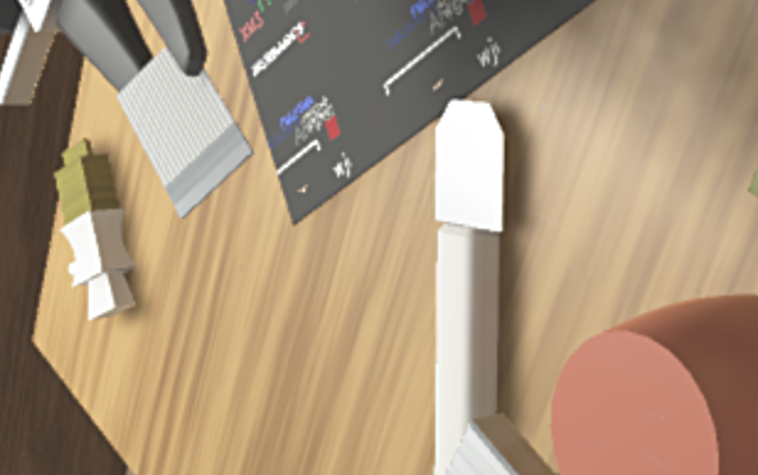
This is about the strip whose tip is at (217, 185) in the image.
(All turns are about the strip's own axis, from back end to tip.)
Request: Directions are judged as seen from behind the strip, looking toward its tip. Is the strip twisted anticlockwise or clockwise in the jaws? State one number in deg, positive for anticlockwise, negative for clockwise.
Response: 27
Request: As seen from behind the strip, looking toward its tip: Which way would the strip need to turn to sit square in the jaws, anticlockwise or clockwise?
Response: clockwise
